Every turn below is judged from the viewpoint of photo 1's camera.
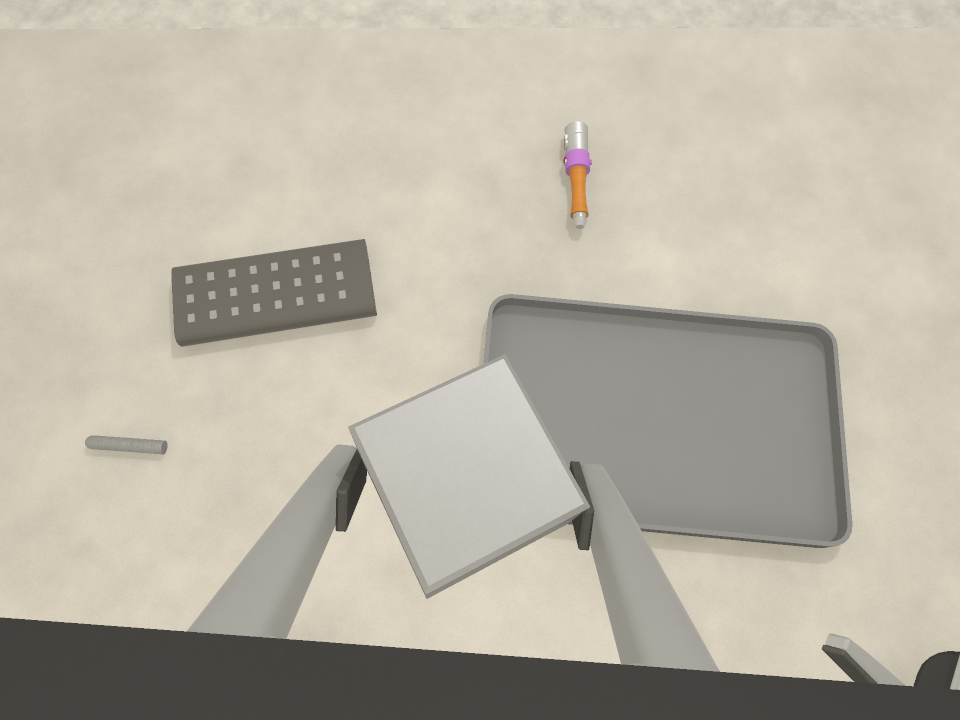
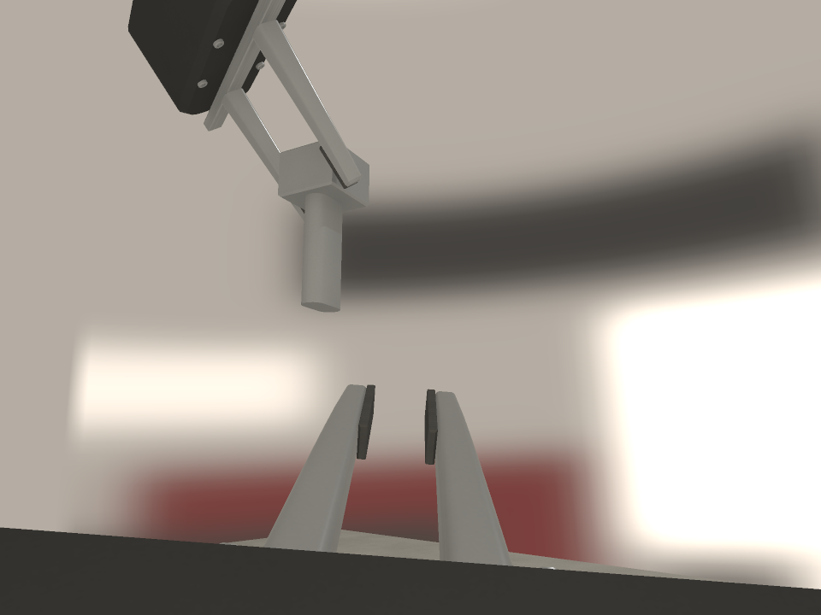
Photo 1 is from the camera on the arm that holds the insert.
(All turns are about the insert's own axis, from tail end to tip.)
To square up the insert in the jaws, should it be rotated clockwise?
Yes
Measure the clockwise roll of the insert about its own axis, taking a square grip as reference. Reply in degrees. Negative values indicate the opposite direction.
-31.3
